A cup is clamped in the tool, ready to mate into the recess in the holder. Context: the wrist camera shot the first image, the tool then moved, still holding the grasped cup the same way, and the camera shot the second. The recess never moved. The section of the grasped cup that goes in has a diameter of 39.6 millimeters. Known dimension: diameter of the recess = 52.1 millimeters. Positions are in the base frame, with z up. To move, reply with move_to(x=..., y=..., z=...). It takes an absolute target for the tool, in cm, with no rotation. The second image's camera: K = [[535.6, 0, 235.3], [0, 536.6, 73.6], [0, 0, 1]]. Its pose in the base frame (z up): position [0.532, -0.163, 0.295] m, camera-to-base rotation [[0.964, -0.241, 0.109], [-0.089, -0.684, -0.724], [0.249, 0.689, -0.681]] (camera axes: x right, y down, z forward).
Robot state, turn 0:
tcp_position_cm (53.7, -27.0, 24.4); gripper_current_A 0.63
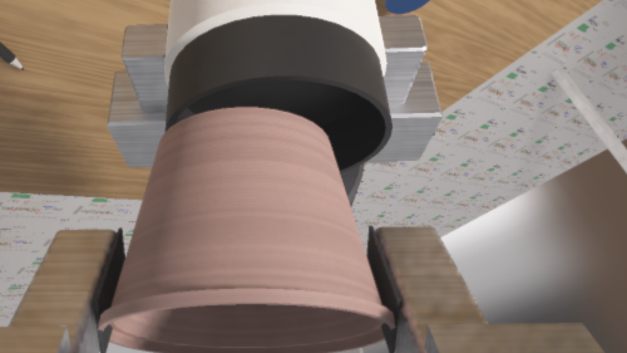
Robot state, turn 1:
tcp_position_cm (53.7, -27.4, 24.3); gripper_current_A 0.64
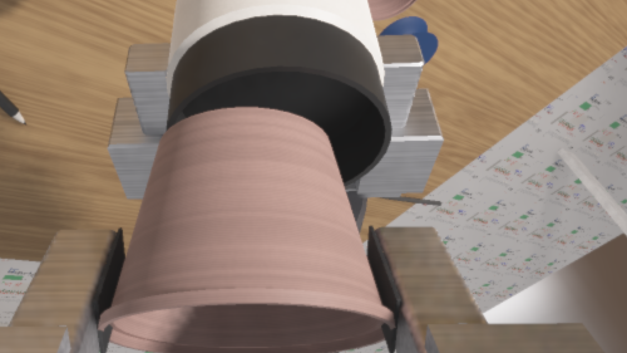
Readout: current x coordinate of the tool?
53.7

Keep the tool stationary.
move_to(x=53.7, y=-27.4, z=24.3)

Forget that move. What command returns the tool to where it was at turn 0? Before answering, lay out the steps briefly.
Now at (53.7, -27.4, 24.3)
Move by (0.0, 0.4, 0.1)
x: 53.7 + 0.0 = 53.7
y: -27.4 + 0.4 = -27.0
z: 24.3 + 0.1 = 24.4
=> move_to(x=53.7, y=-27.0, z=24.4)
